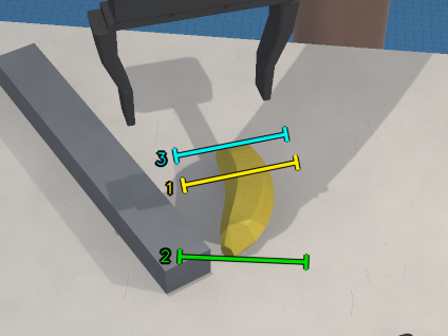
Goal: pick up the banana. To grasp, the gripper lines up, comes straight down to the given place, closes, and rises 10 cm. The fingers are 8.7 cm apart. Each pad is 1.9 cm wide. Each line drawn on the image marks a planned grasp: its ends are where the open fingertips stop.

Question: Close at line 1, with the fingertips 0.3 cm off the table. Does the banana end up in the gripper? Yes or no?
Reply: Yes
